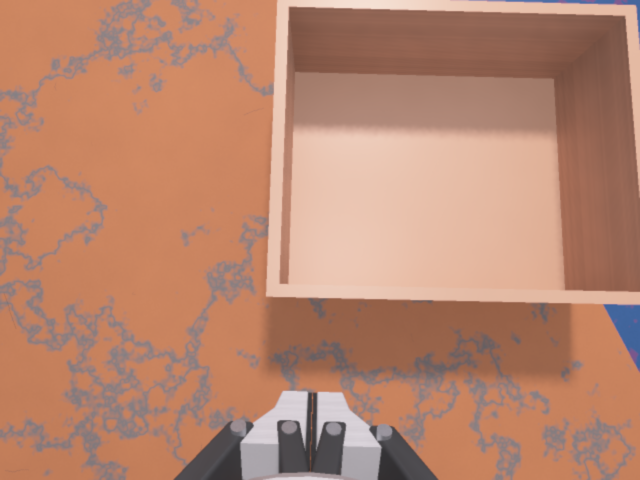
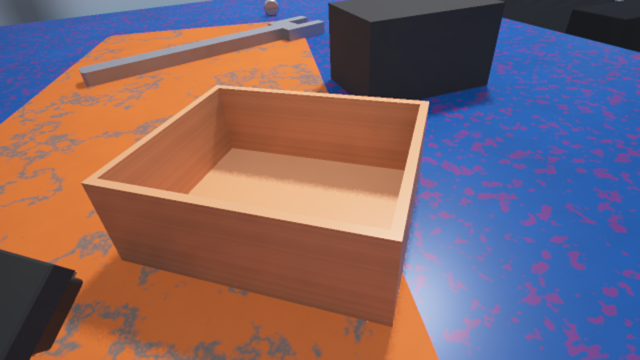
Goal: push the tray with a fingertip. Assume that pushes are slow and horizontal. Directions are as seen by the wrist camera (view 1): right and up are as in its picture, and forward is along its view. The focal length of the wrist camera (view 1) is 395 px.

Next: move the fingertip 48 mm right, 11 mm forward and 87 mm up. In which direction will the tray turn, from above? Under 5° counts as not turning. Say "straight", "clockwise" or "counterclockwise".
straight

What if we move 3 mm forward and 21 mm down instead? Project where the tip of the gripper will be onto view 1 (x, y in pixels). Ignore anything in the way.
[312, 464]

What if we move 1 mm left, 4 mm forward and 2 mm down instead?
[309, 411]
